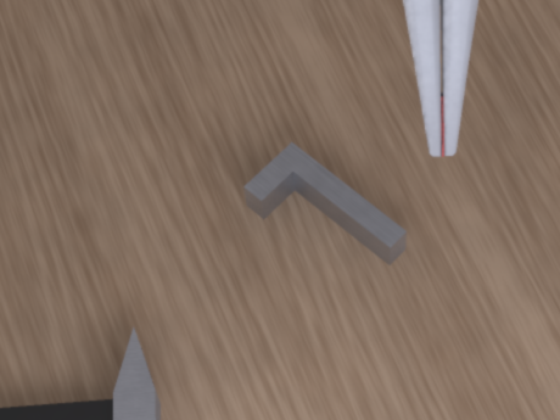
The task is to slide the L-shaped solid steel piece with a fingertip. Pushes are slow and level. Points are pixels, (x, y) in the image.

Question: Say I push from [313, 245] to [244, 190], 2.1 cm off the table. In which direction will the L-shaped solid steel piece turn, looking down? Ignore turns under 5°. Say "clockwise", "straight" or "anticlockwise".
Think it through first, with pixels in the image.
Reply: In the image, it goes mostly left.
The center of mass is at [324, 200]. Projected to the push's height, it's at [323, 193].
The push's line passes below the center of mass.
Pushing left, below the center of mass, turns it clockwise.
Answer: clockwise
